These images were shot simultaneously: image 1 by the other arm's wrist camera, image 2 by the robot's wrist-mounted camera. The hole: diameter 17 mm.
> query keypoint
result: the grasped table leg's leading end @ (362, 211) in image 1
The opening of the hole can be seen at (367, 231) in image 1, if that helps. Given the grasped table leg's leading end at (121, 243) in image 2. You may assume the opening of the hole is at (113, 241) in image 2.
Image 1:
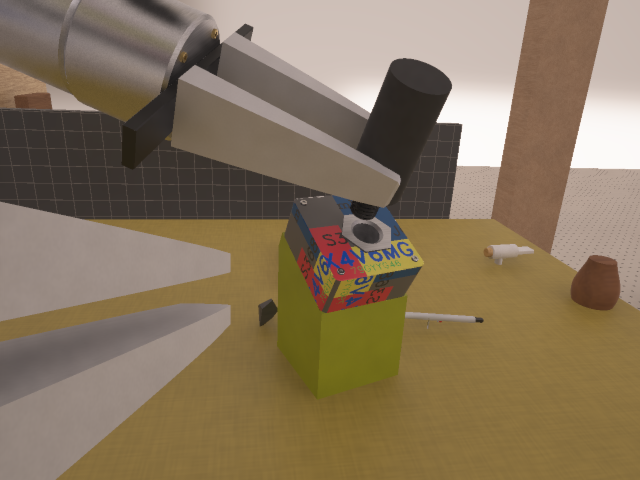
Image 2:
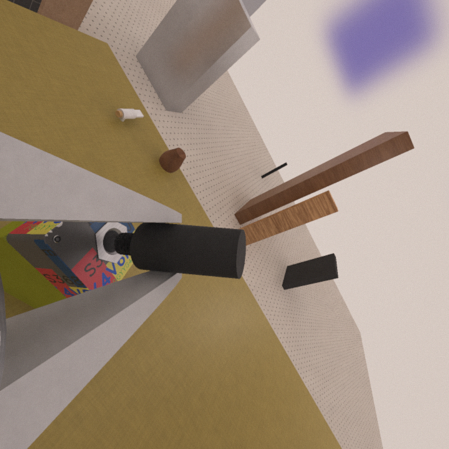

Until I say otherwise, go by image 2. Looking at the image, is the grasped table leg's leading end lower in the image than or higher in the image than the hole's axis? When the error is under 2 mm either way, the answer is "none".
none
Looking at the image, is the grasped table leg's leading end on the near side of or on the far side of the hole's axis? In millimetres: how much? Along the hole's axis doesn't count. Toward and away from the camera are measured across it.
Near side, 7.1 mm
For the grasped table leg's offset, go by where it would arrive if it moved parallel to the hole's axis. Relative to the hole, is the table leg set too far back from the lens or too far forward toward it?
Too far forward toward the lens, 7.1 mm.
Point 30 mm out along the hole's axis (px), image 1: (384, 193)
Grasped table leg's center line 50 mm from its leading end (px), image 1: (393, 141)
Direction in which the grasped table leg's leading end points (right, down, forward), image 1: [-0.24, 0.65, 0.72]
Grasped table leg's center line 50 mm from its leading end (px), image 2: (186, 249)
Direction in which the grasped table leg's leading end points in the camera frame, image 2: [-0.96, -0.05, 0.27]
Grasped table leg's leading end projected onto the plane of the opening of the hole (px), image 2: (106, 242)
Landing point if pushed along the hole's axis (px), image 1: (355, 227)
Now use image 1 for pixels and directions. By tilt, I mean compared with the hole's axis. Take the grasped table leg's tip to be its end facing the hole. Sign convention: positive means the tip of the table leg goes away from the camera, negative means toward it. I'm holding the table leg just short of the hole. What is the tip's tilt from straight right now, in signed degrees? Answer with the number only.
3
